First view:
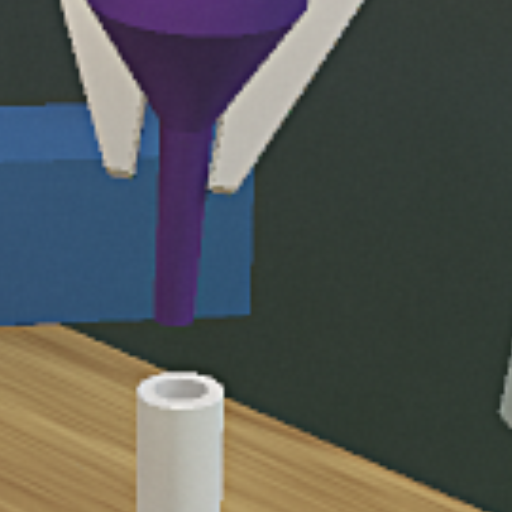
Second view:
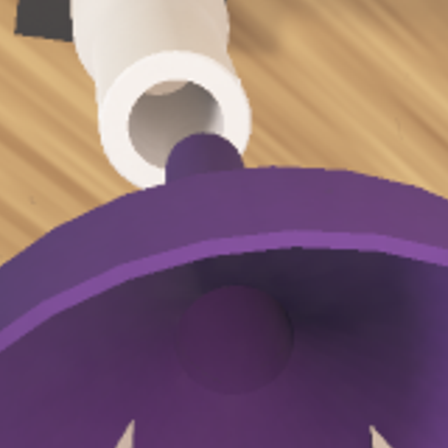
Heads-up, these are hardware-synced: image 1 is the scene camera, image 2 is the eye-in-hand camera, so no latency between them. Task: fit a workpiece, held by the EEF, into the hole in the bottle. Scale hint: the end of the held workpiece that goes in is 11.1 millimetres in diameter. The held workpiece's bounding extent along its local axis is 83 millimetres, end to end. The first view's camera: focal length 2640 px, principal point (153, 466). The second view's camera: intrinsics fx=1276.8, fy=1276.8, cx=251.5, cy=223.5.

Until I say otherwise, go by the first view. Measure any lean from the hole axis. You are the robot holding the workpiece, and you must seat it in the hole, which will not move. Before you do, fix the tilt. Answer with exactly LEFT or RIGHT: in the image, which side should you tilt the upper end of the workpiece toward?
LEFT
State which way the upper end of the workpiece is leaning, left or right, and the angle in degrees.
Right, 3 degrees
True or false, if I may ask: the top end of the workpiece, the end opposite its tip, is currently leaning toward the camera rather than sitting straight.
True
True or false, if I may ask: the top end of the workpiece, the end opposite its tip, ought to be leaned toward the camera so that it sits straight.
False
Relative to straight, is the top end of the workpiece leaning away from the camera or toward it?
It leans 4 degrees toward the camera.
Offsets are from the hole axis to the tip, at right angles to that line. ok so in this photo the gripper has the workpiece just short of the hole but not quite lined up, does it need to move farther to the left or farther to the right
farther to the right
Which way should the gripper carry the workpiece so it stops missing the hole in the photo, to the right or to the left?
It should carry it to the right.
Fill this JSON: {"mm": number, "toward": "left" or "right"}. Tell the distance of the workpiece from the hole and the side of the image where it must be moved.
{"mm": 1.8, "toward": "right"}
